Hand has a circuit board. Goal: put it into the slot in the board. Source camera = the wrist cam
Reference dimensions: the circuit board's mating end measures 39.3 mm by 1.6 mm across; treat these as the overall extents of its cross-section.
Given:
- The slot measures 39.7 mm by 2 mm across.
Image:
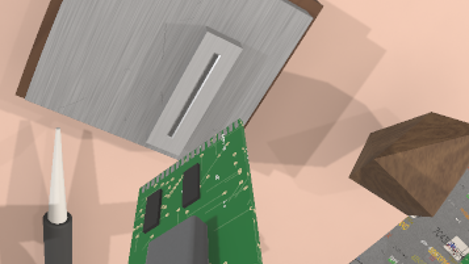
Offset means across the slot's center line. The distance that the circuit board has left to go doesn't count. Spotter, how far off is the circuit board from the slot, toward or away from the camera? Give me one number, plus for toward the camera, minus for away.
+5 mm
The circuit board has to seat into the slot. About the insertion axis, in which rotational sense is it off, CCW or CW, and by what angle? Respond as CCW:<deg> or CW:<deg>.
CW:22
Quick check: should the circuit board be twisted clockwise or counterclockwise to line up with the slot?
counterclockwise
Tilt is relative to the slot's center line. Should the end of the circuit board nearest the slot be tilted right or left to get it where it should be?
left
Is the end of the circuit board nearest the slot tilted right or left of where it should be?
right
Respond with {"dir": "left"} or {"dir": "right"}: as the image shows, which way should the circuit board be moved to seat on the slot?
{"dir": "right"}
